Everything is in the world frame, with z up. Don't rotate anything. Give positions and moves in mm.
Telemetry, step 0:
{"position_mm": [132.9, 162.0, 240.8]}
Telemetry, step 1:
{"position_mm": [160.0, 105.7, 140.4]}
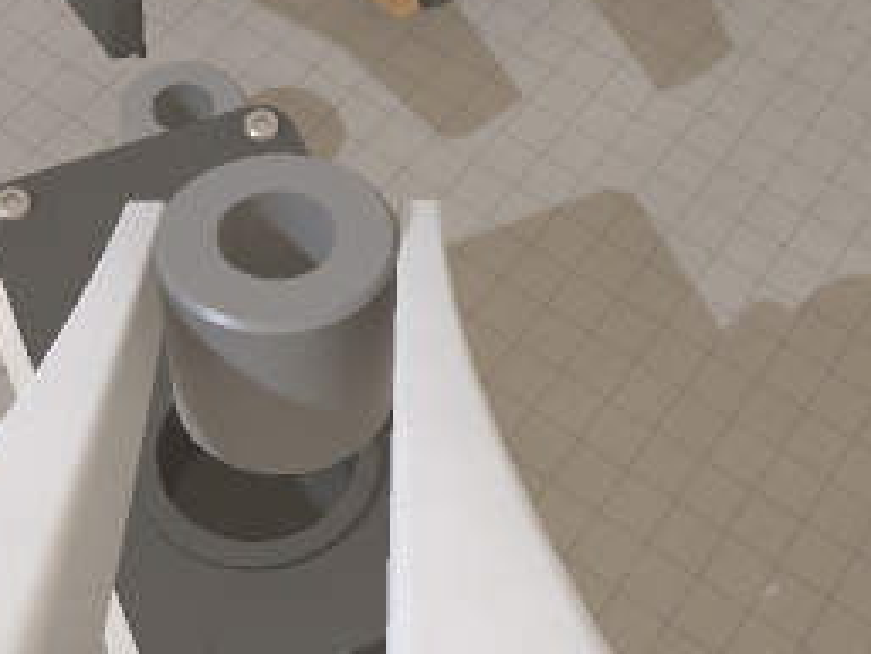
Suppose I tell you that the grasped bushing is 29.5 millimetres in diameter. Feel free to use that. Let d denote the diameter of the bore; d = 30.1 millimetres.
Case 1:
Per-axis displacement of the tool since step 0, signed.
[27.1, -56.3, -100.4]

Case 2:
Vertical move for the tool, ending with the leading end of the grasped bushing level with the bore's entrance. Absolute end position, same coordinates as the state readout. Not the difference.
[160.0, 105.7, 115.2]
